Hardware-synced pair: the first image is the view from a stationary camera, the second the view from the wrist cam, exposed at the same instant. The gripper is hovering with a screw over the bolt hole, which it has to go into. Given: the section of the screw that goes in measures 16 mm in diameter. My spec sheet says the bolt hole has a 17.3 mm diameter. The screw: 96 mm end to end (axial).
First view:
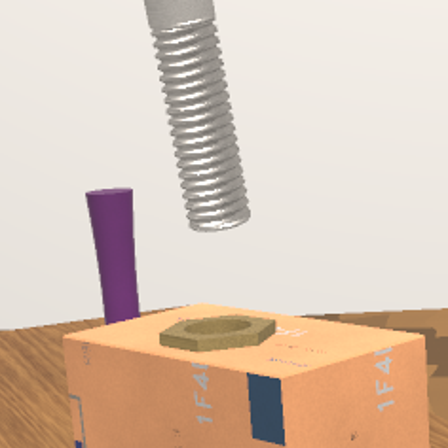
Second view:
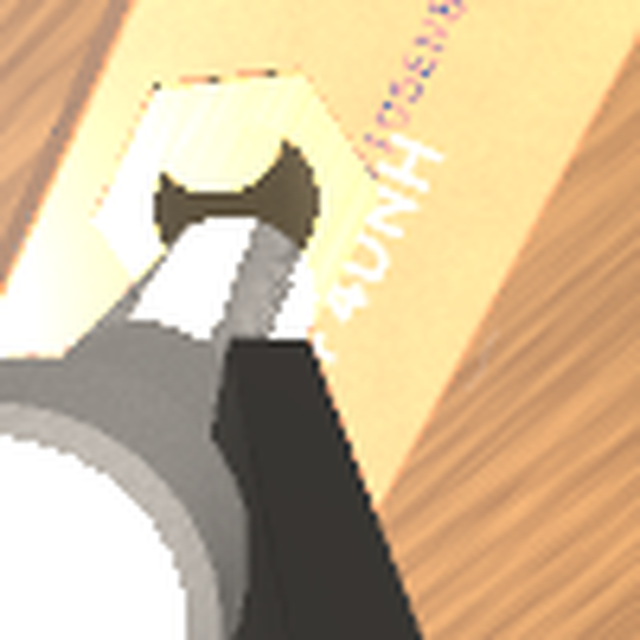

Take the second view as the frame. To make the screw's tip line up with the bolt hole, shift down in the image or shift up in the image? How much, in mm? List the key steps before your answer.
Tip at (232, 297), bolt hole at (236, 206)
Gap along the axis ≈ 26.5 mm
Pushed straight in, it lands at (222, 242)
Its miss has a component of 35.8 px down in the image
Scale that way ≈ 9.51 px/mm
Offset = 35.8 / 9.51 = 3.8 mm
Final answer: up, 3.8 mm

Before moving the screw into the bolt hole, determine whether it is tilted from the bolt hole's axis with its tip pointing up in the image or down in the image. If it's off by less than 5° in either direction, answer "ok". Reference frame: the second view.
ok

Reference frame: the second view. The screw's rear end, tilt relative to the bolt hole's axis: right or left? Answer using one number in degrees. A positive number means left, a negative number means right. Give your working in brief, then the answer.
Tip at (232, 297)
50 mm back along its center line: (139, 426)
If it were straight, that would be at (261, 446)
The difference has a component of 122.1 px left
At about 13.59 px/mm, that's 122.1 / 13.59 = 9.0 mm
Its rear end leans asin(9.0 / 50) = 10° that way, so its tip points right
Final answer: 10

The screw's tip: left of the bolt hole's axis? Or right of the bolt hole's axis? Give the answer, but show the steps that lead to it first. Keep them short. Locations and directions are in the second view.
Tip at (232, 297), bolt hole at (236, 206)
Gap along the axis ≈ 26.5 mm
Pushed straight in, it lands at (222, 242)
Its miss has a component of 12.2 px left
Scale that way ≈ 9.59 px/mm
Offset = 12.2 / 9.59 = 1.3 mm
Final answer: left
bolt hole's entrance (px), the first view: (217, 326)
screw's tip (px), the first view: (220, 222)
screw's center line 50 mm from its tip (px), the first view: (180, 12)
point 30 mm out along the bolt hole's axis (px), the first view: (207, 207)
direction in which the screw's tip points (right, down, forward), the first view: [0.15, 0.88, 0.45]
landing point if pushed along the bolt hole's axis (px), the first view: (229, 328)
